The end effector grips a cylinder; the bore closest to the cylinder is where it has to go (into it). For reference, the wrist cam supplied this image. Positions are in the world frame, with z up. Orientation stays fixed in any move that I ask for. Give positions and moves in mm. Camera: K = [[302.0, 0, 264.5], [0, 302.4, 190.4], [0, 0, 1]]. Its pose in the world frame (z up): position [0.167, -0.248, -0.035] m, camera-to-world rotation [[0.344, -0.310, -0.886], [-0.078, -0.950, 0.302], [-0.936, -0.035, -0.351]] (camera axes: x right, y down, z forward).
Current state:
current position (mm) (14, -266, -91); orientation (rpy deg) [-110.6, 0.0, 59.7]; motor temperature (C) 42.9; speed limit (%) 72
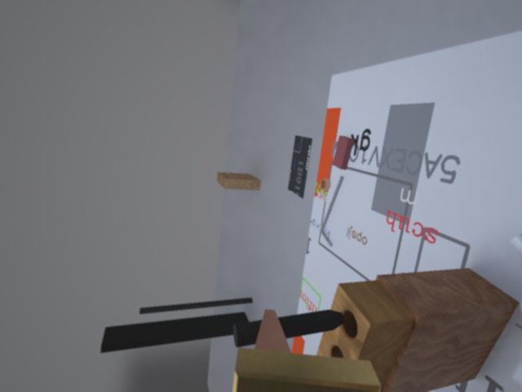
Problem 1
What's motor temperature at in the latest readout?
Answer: 42.9 C

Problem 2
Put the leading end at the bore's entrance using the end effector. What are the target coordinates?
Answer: (14, -269, -95)
